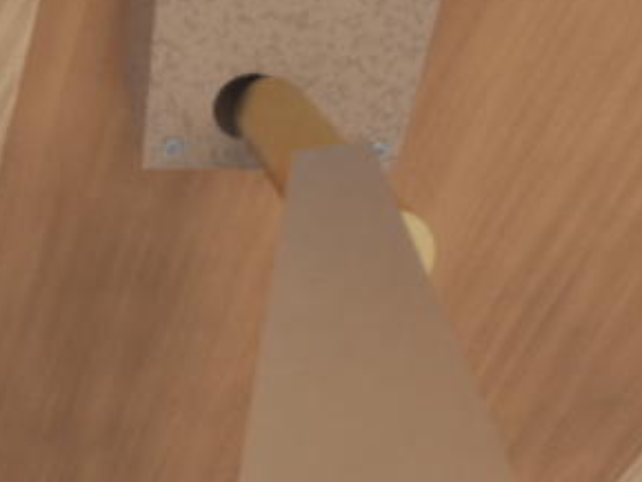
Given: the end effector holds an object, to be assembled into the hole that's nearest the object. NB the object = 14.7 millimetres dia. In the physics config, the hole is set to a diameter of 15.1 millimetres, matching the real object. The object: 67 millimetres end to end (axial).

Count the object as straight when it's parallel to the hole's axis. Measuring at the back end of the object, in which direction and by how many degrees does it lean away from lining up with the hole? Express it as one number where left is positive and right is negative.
-5°
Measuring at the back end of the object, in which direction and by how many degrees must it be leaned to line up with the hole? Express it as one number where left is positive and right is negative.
+5°
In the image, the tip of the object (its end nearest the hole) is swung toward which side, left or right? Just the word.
left
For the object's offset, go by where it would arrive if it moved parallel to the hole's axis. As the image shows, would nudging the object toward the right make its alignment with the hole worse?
Yes
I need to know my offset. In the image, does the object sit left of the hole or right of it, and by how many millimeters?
Right of it, 3.3 mm
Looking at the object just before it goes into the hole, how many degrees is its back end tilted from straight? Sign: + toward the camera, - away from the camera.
+12°
